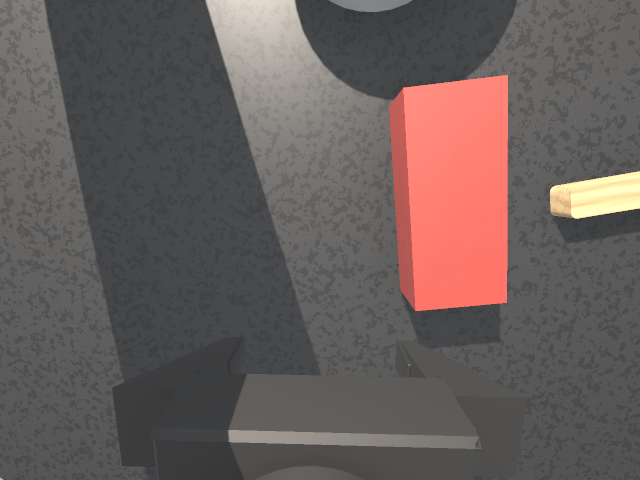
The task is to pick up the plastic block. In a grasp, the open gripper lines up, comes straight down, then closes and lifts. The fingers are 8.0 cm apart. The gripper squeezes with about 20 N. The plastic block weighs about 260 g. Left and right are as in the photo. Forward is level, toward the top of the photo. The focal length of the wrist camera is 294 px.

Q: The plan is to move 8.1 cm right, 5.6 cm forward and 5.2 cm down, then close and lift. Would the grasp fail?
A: No.

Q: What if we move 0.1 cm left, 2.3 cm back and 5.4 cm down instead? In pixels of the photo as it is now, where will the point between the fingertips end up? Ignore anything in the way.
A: (319, 339)

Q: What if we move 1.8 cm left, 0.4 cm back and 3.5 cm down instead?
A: (293, 328)

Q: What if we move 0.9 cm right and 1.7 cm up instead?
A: (337, 371)
